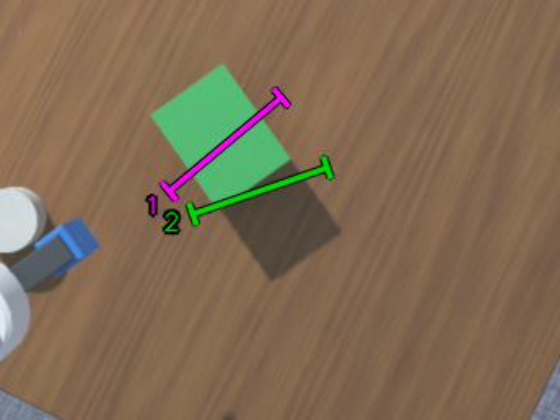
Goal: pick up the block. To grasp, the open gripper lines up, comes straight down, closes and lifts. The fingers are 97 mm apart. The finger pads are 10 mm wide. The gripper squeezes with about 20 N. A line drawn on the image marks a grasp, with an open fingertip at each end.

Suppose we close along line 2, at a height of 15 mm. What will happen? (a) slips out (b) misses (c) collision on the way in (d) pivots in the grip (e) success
a
